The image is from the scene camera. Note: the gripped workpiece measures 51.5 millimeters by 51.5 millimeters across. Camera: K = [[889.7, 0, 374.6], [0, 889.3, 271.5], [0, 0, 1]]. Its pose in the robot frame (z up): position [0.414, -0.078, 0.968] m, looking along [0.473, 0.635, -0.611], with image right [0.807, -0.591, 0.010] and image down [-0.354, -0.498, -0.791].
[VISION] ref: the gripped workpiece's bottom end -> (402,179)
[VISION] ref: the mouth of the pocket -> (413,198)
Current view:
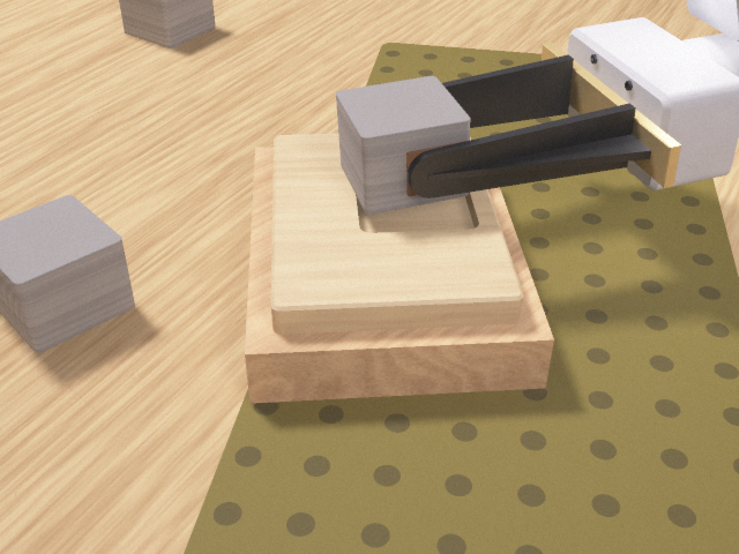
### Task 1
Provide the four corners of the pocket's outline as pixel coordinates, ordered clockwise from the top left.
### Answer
(352,170), (461,166), (480,228), (360,233)
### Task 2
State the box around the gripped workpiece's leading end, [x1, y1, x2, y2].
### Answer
[339, 146, 470, 215]
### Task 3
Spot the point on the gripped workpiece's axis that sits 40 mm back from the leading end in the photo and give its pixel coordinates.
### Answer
(400,105)
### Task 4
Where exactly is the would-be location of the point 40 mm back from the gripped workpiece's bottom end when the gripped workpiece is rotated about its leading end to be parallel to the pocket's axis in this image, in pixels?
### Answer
(405,106)
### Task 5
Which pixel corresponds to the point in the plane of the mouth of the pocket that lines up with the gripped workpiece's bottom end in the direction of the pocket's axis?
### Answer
(402,183)
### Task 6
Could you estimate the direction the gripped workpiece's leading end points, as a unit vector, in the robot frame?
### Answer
[0.03, -0.04, -1.00]
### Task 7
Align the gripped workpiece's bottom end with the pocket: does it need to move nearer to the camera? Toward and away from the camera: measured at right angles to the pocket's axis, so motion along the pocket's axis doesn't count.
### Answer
yes
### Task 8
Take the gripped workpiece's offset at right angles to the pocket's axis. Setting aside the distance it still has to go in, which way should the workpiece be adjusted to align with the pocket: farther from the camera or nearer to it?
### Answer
Nearer
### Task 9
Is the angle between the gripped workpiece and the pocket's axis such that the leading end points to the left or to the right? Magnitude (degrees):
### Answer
right, 3°
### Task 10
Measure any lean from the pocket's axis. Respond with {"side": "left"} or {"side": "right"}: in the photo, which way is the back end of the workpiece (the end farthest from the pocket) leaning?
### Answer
{"side": "left"}
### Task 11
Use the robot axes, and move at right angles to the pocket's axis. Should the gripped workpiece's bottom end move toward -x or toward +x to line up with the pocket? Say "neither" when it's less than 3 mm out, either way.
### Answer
-x
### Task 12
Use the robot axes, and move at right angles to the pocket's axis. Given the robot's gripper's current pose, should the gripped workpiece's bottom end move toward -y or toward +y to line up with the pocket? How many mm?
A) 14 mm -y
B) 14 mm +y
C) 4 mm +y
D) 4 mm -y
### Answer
A
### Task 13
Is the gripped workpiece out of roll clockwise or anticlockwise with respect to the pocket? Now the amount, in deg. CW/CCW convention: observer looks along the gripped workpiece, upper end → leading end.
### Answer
anticlockwise, 11°
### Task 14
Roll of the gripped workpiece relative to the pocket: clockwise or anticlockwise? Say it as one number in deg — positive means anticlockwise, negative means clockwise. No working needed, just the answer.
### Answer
11
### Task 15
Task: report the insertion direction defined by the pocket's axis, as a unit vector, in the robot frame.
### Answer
[0.00, 0.00, -1.00]
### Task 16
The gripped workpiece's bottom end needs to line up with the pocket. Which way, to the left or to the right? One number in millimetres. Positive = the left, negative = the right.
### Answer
-6
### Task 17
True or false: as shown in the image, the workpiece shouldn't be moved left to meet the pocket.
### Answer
True
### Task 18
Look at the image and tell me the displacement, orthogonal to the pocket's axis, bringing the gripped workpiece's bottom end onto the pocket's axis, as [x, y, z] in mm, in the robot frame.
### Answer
[-3.9, -14.1, 0.0]
